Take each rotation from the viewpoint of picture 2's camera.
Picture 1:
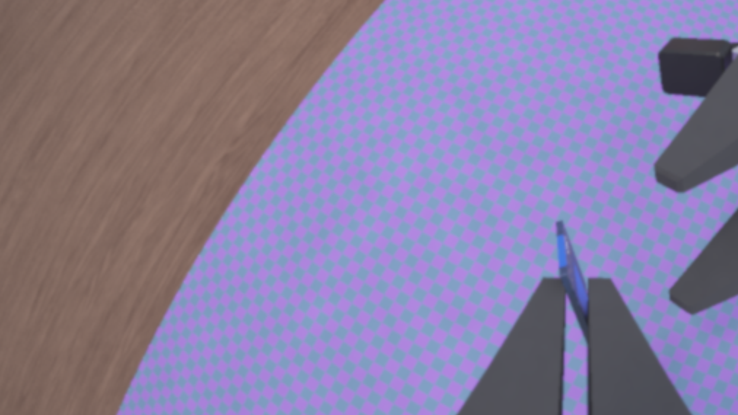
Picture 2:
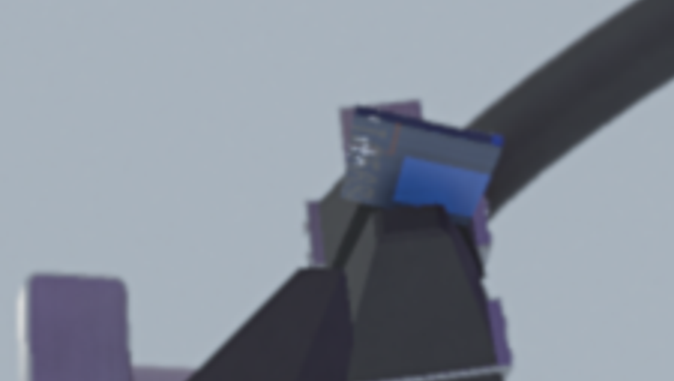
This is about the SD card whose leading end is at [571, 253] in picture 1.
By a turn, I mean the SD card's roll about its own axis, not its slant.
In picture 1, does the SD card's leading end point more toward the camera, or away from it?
Away
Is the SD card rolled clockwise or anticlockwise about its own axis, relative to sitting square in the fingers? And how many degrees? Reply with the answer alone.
Clockwise, 18 deg
